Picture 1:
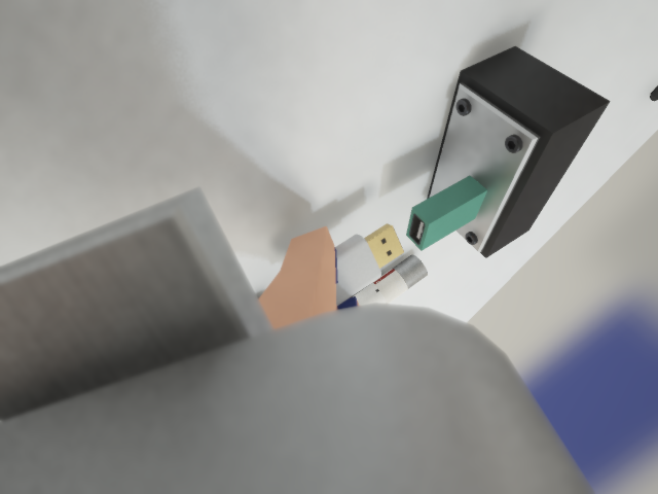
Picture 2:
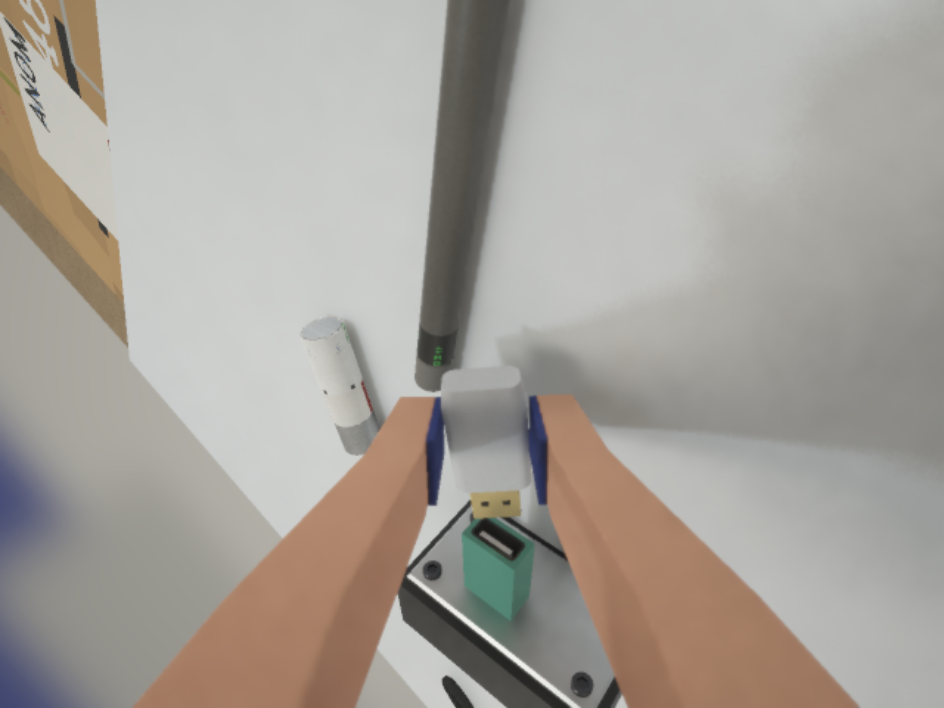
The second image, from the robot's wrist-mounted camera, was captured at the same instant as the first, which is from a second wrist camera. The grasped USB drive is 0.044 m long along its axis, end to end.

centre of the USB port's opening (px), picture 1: (416, 229)
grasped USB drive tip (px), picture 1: (395, 237)
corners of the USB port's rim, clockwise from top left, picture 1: (414, 214), (424, 223), (418, 244), (409, 235)
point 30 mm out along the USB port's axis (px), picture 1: (349, 268)
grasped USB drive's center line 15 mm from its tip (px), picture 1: (362, 259)
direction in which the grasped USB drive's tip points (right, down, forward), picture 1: [0.83, -0.52, 0.20]
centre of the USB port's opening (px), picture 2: (498, 538)
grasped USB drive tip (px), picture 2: (497, 510)
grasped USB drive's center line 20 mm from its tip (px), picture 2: (490, 456)
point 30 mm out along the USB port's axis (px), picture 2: (499, 466)
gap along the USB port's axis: 7 mm
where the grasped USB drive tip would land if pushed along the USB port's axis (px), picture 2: (497, 526)
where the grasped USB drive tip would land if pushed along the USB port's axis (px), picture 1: (411, 228)

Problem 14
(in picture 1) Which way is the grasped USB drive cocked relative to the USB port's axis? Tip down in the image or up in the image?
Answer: up

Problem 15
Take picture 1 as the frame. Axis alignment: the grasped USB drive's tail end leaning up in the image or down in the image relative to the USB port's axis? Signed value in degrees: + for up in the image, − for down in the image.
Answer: -2.9

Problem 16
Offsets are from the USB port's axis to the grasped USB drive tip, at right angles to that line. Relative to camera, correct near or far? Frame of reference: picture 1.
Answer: Near

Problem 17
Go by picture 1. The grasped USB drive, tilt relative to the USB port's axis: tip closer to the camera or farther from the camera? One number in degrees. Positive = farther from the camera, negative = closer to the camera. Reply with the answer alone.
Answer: -5.9

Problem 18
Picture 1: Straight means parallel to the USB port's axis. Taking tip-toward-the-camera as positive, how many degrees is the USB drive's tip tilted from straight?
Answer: 5.9 degrees

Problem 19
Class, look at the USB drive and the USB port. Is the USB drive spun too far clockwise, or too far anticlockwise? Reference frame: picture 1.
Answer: anticlockwise

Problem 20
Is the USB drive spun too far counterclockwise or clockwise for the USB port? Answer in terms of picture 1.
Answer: Counterclockwise

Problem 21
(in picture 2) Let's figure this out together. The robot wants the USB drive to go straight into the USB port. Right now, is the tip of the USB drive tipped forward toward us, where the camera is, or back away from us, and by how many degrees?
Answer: Forward toward us, 3.8 degrees.

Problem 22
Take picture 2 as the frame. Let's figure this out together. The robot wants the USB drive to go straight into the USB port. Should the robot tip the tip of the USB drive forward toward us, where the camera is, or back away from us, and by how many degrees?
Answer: Back away from us, 3.8 degrees.
